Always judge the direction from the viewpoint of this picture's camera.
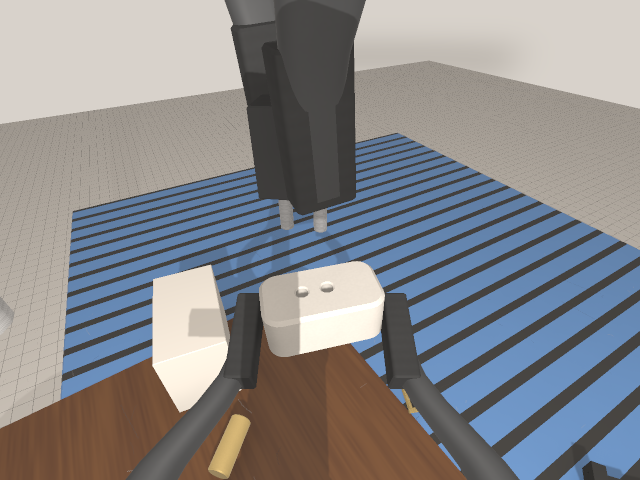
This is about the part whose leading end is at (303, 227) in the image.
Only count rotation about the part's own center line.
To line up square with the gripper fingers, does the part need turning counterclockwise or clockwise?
counterclockwise
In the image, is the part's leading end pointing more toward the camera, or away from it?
away
